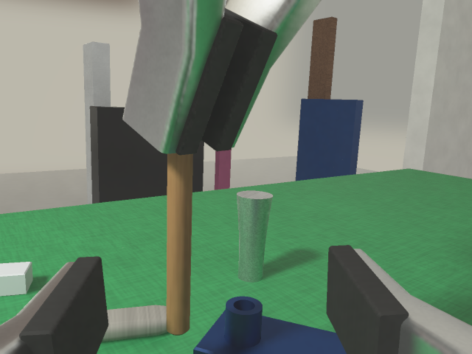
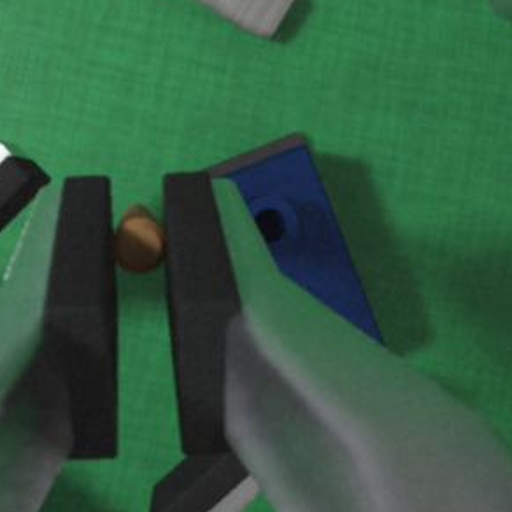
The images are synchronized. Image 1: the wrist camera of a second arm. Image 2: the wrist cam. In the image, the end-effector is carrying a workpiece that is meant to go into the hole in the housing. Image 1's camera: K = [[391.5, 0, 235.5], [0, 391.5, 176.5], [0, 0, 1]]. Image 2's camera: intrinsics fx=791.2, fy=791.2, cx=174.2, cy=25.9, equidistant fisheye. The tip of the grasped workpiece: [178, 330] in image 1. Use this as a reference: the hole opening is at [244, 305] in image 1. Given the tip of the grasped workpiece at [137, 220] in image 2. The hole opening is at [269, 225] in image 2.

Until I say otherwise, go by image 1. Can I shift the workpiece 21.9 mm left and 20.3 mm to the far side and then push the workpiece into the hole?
Not yet. That move goes the wrong way. Move the workpiece 21.9 mm right and 20.3 mm to the far side. Then slide it straight in.
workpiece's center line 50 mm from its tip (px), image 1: [180, 172]
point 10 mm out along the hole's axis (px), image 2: [276, 228]
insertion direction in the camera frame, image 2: [-0.05, 0.19, 0.98]
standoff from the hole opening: 2.1 mm
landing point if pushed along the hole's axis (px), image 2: [137, 219]
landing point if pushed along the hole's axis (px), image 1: [178, 336]
